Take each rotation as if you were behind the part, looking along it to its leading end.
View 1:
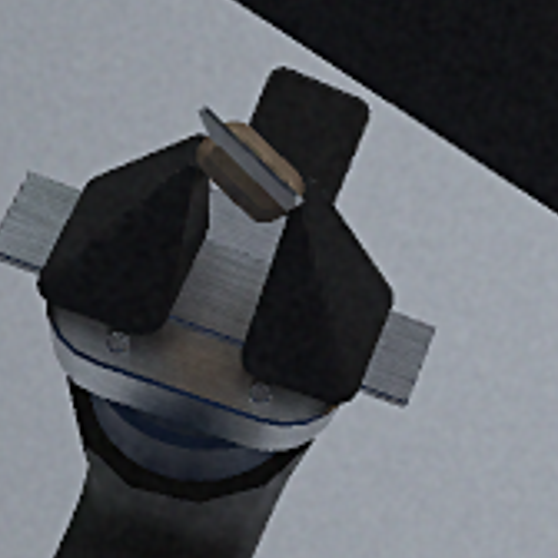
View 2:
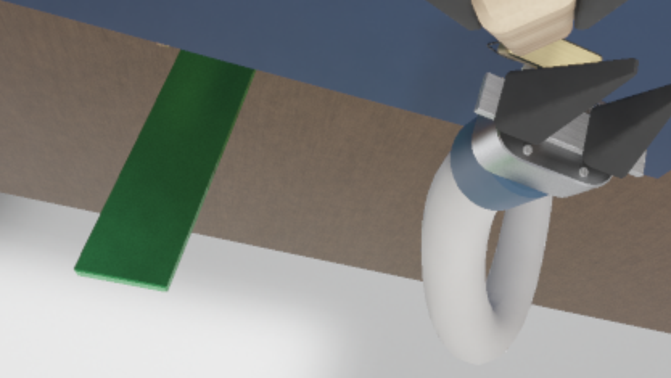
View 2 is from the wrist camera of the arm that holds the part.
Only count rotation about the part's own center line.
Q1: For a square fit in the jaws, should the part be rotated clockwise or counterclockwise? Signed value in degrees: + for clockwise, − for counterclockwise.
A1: 23
